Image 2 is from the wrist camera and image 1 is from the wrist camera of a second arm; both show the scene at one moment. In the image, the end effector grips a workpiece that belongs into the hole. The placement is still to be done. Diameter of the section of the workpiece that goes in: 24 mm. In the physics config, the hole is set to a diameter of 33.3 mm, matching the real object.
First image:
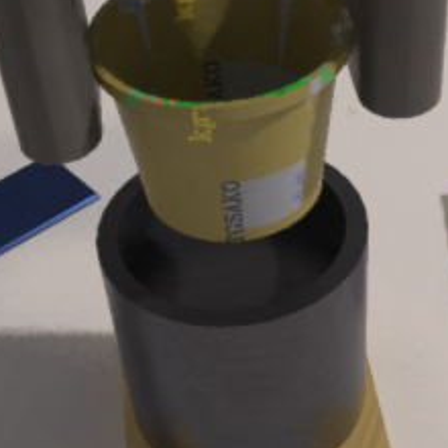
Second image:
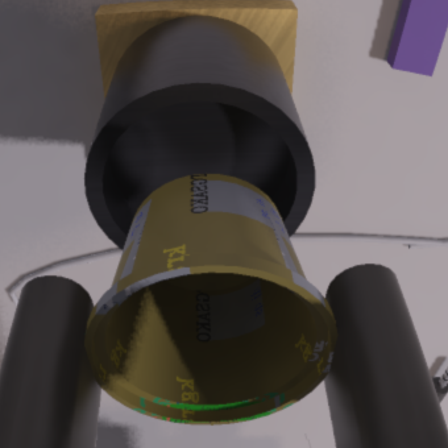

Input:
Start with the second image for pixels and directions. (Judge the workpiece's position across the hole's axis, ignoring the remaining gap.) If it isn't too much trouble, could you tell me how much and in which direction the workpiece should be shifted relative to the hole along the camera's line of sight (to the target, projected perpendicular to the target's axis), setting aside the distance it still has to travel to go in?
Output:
2 mm toward the camera
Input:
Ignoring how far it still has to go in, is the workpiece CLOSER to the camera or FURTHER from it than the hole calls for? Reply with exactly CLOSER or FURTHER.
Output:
FURTHER
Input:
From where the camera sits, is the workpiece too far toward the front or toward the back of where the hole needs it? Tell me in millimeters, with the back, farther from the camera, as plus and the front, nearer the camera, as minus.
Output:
+2 mm
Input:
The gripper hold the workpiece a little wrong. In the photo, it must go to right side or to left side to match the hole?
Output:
Left side
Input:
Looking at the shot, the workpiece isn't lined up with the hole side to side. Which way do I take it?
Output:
Left
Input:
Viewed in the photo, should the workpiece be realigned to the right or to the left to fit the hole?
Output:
Left
